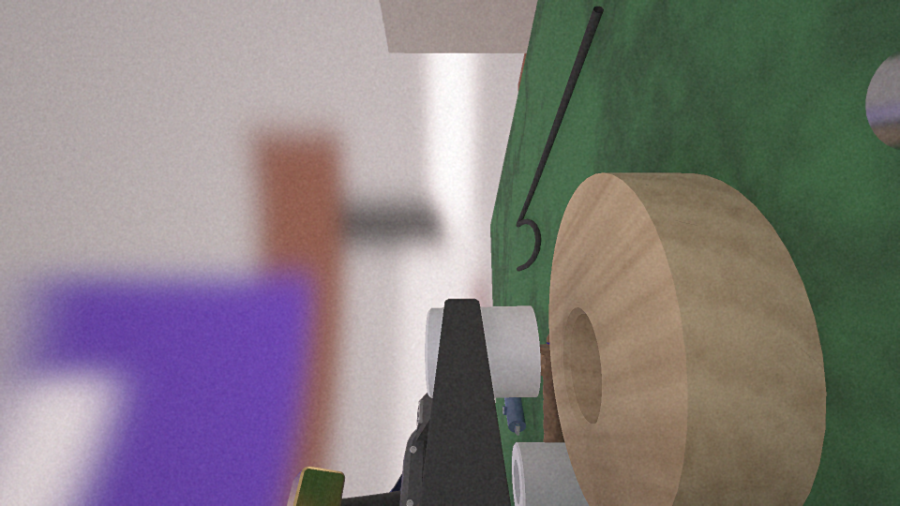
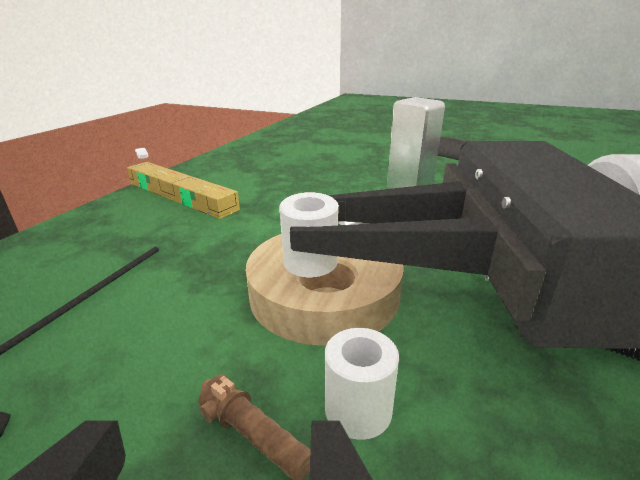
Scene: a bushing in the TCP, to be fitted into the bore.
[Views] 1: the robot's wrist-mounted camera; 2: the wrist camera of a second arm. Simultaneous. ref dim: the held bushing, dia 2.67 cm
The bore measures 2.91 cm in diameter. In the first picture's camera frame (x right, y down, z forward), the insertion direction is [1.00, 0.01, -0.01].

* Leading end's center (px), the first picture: [532, 350]
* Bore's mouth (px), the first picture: [579, 366]
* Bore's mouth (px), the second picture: [326, 273]
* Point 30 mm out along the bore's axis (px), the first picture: [471, 365]

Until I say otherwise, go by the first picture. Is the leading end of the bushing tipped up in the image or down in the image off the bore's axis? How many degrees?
Up, 1.2 degrees

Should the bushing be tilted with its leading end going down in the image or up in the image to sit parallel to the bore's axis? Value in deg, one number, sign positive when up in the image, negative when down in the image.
-1.2
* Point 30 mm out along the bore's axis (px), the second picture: [326, 221]
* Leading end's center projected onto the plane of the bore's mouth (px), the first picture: [569, 350]
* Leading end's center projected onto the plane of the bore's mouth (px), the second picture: [311, 279]
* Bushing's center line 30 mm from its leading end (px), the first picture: [433, 351]

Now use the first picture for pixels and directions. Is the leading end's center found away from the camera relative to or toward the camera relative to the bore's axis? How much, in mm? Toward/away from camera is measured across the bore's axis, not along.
Away, 8.7 mm

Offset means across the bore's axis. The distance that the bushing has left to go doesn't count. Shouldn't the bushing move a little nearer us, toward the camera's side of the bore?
Yes
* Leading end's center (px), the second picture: [310, 261]
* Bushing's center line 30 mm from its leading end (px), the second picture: [308, 206]

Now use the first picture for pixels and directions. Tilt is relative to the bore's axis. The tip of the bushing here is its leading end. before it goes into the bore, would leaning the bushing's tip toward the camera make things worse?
yes

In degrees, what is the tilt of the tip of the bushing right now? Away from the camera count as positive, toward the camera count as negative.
-2.5°
